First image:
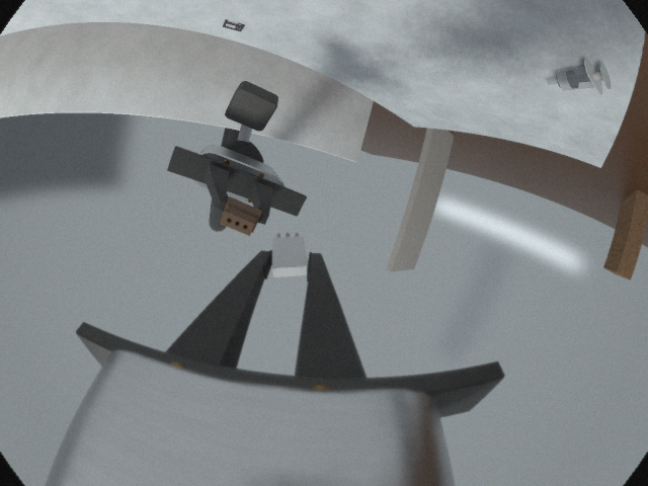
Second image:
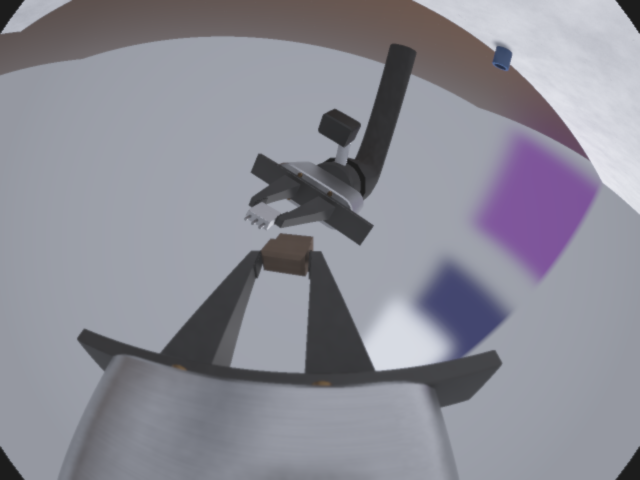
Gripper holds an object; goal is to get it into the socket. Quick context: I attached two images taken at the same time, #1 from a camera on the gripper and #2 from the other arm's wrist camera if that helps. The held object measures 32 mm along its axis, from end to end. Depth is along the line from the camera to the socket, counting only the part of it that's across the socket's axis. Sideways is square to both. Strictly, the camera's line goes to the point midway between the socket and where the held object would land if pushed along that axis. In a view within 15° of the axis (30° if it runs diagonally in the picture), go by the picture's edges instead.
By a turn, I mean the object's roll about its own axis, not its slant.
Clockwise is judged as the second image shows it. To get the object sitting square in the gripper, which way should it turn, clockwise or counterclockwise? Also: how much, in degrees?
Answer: clockwise, 1°
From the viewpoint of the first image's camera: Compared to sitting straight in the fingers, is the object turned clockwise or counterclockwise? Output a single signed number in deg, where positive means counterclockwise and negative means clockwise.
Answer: -1
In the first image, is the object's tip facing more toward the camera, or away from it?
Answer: away
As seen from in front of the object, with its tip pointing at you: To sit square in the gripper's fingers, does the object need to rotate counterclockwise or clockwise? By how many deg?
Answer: clockwise, 1°
